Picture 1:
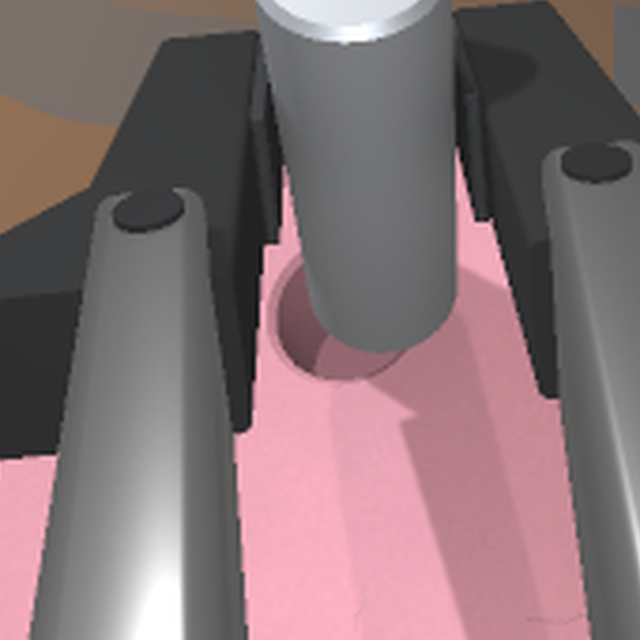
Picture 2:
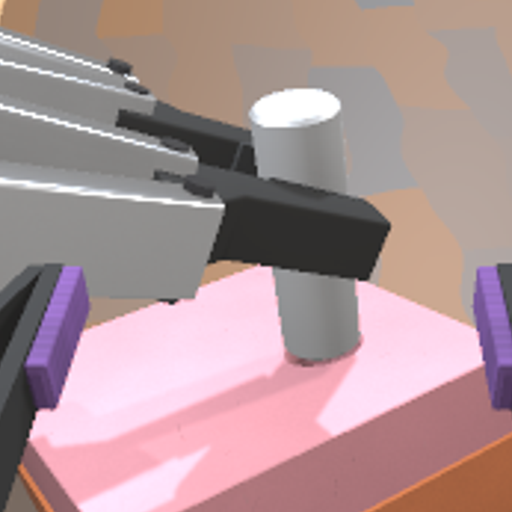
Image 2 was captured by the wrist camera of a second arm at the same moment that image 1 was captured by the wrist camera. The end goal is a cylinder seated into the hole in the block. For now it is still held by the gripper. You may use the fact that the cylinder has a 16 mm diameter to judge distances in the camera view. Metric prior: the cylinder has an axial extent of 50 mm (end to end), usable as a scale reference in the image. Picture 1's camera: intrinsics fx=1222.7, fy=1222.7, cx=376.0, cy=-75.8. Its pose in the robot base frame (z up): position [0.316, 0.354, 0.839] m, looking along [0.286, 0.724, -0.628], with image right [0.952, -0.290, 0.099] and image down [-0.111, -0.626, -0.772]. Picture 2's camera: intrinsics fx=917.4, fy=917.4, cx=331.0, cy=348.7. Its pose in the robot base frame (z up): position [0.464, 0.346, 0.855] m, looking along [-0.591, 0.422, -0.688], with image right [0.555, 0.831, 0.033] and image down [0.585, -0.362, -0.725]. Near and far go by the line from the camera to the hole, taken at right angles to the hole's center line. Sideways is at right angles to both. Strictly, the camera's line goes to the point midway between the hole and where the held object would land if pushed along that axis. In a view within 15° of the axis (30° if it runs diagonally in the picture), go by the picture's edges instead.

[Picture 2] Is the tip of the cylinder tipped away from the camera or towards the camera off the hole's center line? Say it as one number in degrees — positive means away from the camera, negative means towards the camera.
10
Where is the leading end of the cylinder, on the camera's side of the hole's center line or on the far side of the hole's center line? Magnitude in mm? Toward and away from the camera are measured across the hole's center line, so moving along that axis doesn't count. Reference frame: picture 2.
Camera's side, 5.2 mm
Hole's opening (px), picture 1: (345, 304)
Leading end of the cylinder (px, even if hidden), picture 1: (383, 286)
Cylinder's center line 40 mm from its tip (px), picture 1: (358, 42)
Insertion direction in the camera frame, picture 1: [0.24, 0.69, 0.69]
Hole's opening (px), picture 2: (321, 345)
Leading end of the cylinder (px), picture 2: (321, 339)
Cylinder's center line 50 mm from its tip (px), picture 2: (294, 105)
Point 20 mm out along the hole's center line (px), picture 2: (305, 258)
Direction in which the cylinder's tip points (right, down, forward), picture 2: [0.09, 0.80, 0.59]
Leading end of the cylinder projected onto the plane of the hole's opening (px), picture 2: (324, 356)
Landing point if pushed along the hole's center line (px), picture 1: (391, 303)
